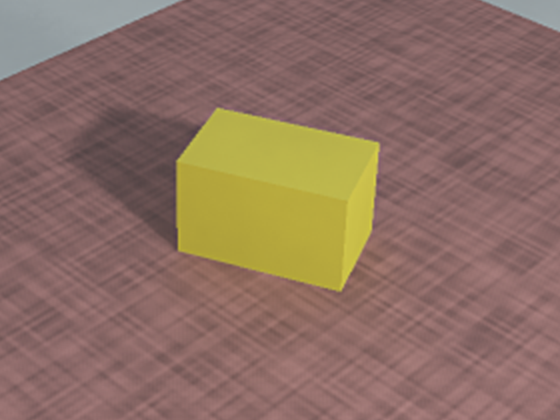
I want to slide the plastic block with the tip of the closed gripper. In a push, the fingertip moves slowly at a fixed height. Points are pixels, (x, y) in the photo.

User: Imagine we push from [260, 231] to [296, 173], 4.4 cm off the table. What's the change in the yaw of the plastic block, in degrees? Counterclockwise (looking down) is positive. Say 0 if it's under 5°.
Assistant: 29
